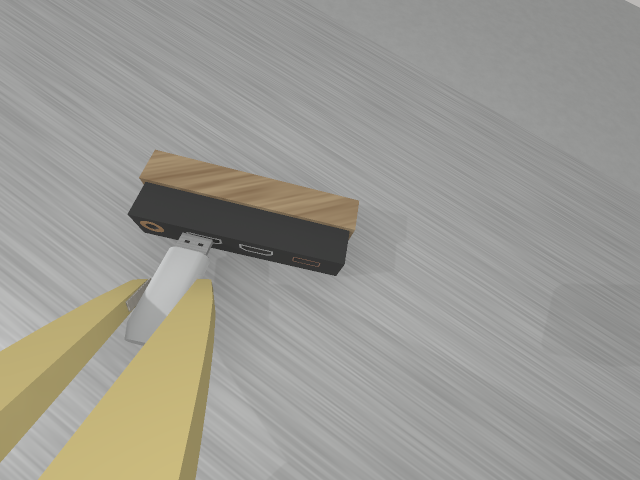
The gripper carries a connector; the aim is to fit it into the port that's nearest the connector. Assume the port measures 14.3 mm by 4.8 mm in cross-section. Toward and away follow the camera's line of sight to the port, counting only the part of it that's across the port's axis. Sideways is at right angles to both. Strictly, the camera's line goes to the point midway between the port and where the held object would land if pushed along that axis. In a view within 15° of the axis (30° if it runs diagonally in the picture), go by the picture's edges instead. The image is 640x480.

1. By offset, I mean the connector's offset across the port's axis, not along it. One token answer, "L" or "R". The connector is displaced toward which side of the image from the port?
L
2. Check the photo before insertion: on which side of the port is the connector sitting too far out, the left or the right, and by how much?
The left, 2.7 mm
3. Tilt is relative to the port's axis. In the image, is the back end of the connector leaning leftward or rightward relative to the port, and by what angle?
Leftward, 4°
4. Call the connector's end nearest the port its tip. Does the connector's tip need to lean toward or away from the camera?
It needs to lean toward the camera.
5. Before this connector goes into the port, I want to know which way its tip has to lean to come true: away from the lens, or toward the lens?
Toward the lens
